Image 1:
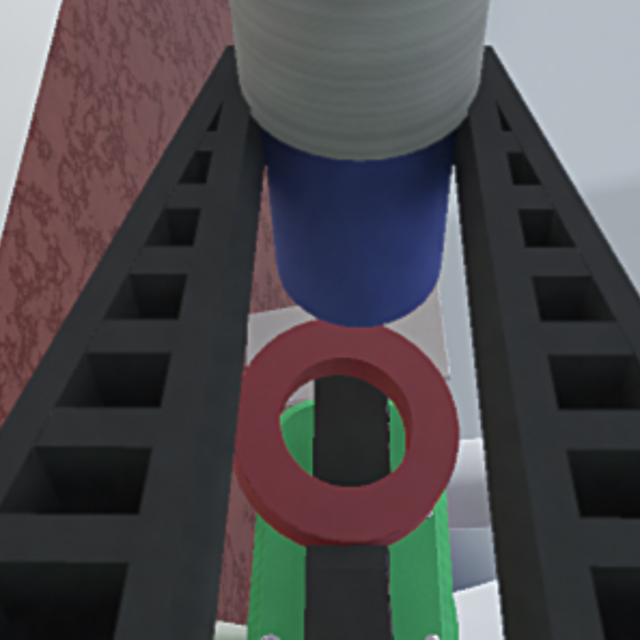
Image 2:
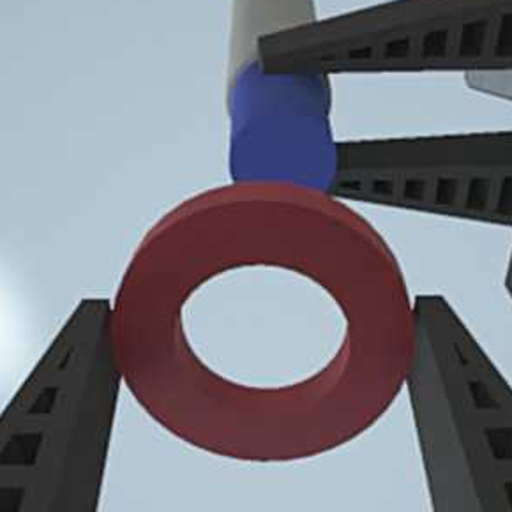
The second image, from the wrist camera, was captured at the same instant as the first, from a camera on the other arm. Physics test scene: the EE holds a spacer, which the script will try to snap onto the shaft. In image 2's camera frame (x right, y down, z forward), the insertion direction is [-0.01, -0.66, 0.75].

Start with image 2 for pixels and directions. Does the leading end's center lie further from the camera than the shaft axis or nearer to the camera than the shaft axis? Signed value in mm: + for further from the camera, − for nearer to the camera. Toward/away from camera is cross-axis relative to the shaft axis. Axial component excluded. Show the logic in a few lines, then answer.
Image 2: leading end at (264, 319), shaft at (282, 163)
Image 1: leading end at (347, 419), shaft at (359, 255)
Let g be the gap along the axis, d the offset away from image 2's camera, and s the offset to the right in image 2
s ≈ -4.4 mm
In image 2 it looks 23.6 mm out along the axis: 0.43 g + 0.9 d + 0.03 s = 23.6
In image 1 it looks 31.7 mm out along the axis: 0.59 g + 0.03 d + 0.81 s = 31.7
Solving: g = 59.9 mm, d = -2.2 mm
Answer: -2.2
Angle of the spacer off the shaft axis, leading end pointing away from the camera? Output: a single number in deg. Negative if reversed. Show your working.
If it were straight, the spacer would be seen about 38° from end-on
It's seen about 29° from end-on
Its back end leans 38 - 29 = 9° nearer to the camera, so its leading end points further from the camera
Answer: 9
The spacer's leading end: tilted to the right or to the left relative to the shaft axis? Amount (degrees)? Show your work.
Leading end at (264, 319)
10 mm back along its center line: (261, 353)
If it were straight, that would be at (264, 361)
The difference has a component of 3.3 px to the left
At about 6.77 px/mm, that's 3.3 / 6.77 = 0.5 mm
Its back end leans asin(0.5 / 10) = 3° that way, so its leading end points to the right
Answer: 3° right
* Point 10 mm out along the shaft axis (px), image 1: (358, 295)
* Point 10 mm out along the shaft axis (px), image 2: (283, 185)
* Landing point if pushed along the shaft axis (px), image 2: (261, 154)
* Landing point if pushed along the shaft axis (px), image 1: (343, 231)
